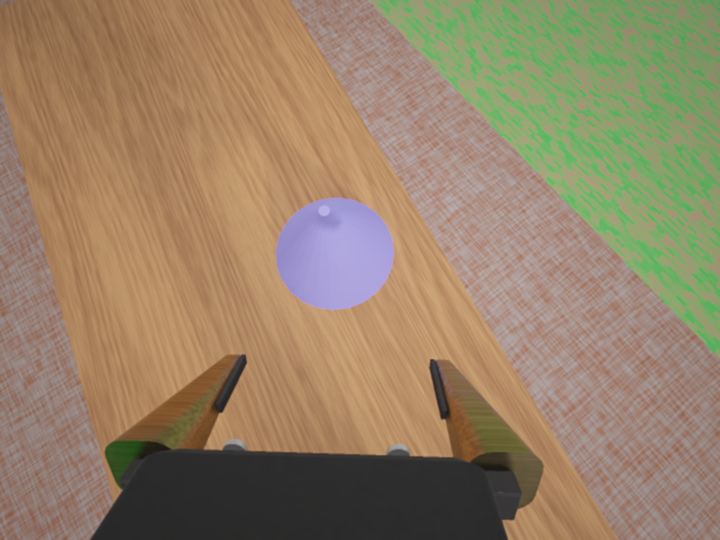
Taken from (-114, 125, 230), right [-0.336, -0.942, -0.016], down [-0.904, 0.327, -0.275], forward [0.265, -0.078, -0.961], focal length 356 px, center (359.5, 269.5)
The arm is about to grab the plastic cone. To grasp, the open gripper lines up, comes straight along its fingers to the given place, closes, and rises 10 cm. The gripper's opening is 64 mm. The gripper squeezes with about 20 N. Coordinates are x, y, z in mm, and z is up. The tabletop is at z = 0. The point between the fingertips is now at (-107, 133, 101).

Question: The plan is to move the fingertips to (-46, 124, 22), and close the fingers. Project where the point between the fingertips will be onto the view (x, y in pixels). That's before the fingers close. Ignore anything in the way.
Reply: (329, 262)

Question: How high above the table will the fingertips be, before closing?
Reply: 22 mm

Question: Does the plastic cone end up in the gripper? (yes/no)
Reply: no
